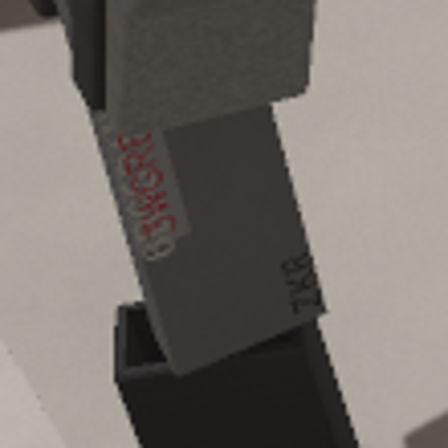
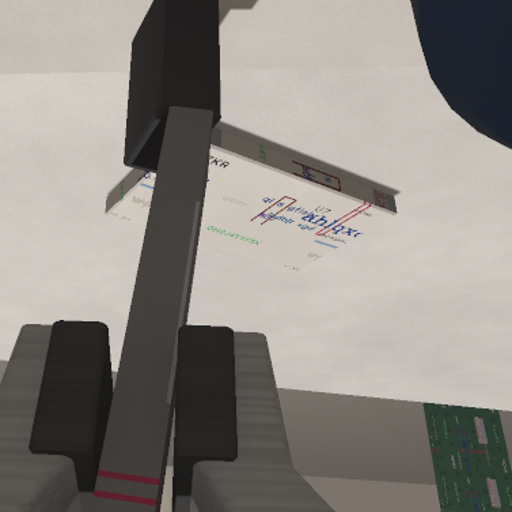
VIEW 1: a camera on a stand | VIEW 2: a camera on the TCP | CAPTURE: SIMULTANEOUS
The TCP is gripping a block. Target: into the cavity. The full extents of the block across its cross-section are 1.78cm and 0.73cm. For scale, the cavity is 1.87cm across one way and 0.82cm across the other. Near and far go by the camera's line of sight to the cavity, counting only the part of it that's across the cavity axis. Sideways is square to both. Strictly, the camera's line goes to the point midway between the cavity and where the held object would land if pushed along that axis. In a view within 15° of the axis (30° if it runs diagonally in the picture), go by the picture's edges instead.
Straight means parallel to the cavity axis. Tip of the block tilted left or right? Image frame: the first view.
Left
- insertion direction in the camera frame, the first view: [0.11, 0.74, 0.66]
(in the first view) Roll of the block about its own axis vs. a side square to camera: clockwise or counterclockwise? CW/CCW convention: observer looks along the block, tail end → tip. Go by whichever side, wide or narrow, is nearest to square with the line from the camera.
counterclockwise
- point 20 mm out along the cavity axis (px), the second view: (166, 241)
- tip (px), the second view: (190, 138)
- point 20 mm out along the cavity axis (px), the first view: (167, 209)
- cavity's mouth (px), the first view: (208, 325)
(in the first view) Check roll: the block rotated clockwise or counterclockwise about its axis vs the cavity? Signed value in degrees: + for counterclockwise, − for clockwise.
22
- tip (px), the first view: (242, 330)
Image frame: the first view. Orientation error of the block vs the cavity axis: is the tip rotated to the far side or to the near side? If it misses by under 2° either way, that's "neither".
near side
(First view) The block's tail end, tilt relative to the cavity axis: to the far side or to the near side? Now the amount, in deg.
far side, 7°
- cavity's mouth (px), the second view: (169, 143)
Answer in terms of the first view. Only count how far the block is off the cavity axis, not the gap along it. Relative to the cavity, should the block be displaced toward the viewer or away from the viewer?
Away from the viewer
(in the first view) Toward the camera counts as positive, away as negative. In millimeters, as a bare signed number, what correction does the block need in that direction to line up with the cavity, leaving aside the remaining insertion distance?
-3.3
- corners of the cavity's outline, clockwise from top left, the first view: (126, 310), (291, 284), (291, 341), (124, 368)
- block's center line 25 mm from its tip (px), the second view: (170, 261)
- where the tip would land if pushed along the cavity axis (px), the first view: (244, 336)
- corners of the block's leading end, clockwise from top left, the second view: (174, 106), (209, 110), (204, 168), (173, 164)
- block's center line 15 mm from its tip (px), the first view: (214, 230)
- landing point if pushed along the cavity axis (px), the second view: (190, 134)
